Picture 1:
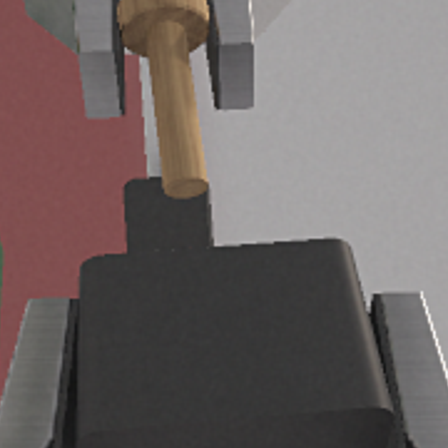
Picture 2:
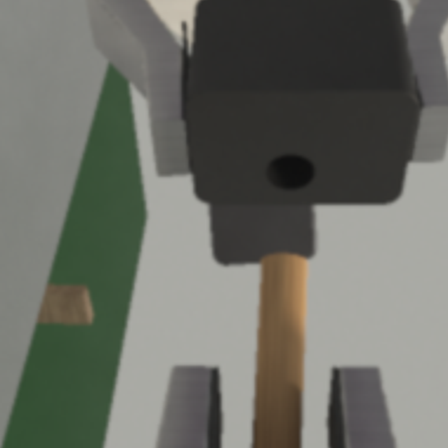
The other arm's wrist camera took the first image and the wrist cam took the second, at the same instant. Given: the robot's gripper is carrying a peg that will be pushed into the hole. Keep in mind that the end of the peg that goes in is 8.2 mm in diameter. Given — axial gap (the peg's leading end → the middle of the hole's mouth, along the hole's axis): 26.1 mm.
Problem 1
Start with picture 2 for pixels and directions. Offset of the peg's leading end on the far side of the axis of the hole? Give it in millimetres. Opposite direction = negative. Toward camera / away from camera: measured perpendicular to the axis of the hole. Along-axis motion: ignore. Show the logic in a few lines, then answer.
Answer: Tip at x=284, y=262, hole at x=290, y=172
Gap along the axis ≈ 26.1 mm
Pushed straight in, it lands at x=282, y=159
Its miss has a component of 13.8 px toward the camera
Scale that way ≈ 3.66 px/mm
Offset = 13.8 / 3.66 = 3.8 mm
=> -3.8
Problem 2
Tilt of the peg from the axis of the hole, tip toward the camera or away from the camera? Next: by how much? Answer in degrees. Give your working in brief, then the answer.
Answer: If it were straight, the peg would be seen about 51° from end-on
It's seen about 69° from end-on
Its tail end leans 69 - 51 = 18° away from the camera, so its tip points toward the camera
=> Toward, 18°
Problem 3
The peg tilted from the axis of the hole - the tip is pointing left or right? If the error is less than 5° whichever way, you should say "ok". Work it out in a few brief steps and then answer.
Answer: Tip at x=284, y=262
30 mm back along its center line: x=277, y=432
If it were straight, that would be at x=286, y=412
The difference has a component of 10.5 px left
At about 6.26 px/mm, that's 10.5 / 6.26 = 1.7 mm
Its tail end leans asin(1.7 / 30) = 3° that way, so its tip points right
=> ok
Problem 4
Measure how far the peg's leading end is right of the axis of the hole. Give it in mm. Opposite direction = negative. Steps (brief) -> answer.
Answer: Tip at x=284, y=262, hole at x=290, y=172
Gap along the axis ≈ 26.1 mm
Pushed straight in, it lands at x=282, y=159
Its miss has a component of 7.6 px left
Scale that way ≈ 5.06 px/mm
Offset = 7.6 / 5.06 = 1.5 mm
=> -1.5
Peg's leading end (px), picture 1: x=186, y=188
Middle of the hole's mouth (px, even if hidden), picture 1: x=206, y=285
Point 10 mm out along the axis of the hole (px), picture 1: x=201, y=239
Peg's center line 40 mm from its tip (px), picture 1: x=162, y=13
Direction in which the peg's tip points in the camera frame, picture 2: [0.05, -0.94, 0.34]
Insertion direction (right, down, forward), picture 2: [0.00, -0.79, 0.62]
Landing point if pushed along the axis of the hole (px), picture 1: x=196, y=300
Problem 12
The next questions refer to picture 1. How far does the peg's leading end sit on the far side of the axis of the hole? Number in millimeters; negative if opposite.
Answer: 3.6
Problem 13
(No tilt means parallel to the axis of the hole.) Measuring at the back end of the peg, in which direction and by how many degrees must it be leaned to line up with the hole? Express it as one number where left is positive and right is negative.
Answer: -2°
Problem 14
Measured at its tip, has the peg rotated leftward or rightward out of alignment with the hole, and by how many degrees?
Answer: Rightward, 2°
